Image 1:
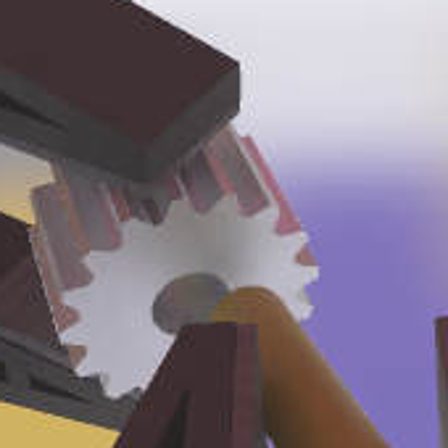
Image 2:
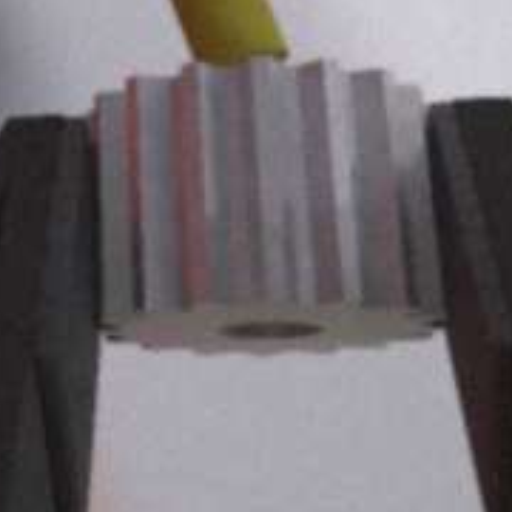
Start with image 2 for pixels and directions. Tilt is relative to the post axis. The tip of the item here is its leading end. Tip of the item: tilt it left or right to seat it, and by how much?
Left by 17°
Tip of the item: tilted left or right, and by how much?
Right by 17°
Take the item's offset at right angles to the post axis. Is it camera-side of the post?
Yes.
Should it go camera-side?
No.
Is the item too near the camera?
Yes
